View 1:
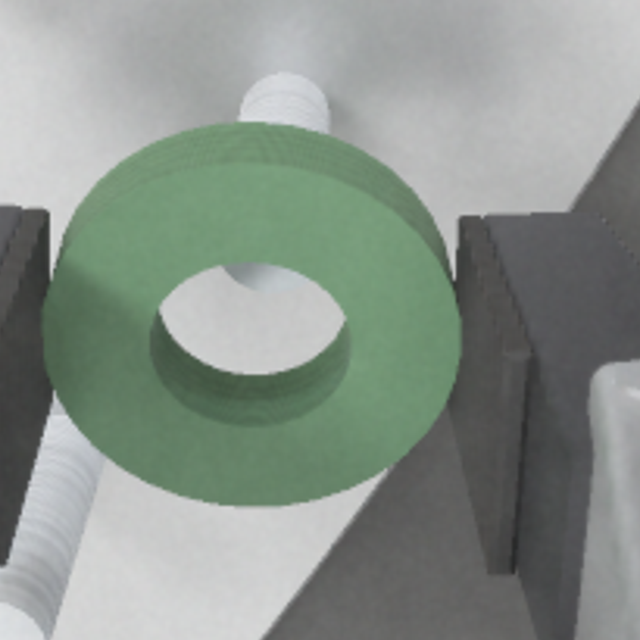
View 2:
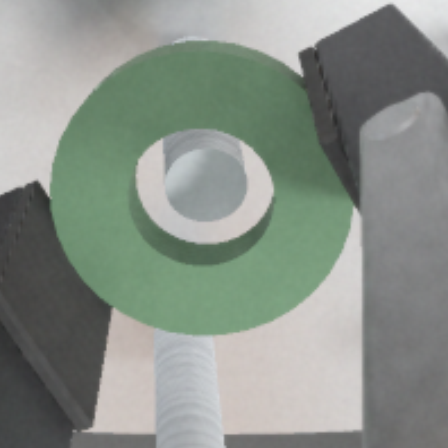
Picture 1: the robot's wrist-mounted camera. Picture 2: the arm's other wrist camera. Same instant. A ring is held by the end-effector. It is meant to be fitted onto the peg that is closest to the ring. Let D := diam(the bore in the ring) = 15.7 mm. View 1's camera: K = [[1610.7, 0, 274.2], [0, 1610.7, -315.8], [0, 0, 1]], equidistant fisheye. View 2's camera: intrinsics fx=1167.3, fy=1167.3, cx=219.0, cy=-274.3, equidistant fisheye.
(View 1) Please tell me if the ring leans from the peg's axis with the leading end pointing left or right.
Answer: Left

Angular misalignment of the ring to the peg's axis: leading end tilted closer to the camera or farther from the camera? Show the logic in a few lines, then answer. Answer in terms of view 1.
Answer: If it were straight, the ring would be seen about 21° from end-on
It's seen about 31° from end-on
Its back end leans 31 - 21 = 10° farther from the camera, so its leading end points closer to the camera
So: Closer

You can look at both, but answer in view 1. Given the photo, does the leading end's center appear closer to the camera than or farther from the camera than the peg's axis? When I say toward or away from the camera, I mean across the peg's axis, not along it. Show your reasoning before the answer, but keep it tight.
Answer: View 1: leading end at (253, 296), peg at (271, 239)
View 2: leading end at (205, 179), peg at (206, 185)
Let g be the gap along the axis, d the offset away from view 1's camera, and s the offset to the right in view 1
s ≈ -1.0 mm
In view 1 it looks 4.9 mm out along the axis: 0.32 g + 0.95 d + 0.01 s = 4.9
In view 2 it looks -0.7 mm out along the axis: 0.43 g - 0.86 d + 0.27 s = -0.7
Solving: g = 5.6 mm, d = 3.3 mm
So: Farther

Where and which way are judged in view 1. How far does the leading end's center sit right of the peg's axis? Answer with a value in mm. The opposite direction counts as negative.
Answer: -1.0

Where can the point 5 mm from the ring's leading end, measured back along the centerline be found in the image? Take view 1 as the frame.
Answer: (251, 329)

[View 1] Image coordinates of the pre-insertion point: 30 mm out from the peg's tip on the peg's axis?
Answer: (257, 377)

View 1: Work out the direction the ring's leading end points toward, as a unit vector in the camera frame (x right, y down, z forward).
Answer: [0.02, -0.17, 0.99]

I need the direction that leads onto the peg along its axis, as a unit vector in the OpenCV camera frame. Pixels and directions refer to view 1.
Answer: [0.03, 0.02, 1.00]

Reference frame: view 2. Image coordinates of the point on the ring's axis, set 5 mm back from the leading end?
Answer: (202, 191)

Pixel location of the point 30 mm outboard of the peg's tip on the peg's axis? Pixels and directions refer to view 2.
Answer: (221, 315)

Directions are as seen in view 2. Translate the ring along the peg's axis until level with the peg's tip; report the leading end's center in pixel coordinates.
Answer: (202, 159)

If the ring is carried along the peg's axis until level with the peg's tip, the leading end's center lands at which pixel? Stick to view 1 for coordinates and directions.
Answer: (256, 274)

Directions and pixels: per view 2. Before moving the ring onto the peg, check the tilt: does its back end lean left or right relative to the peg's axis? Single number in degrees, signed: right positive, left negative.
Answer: -5
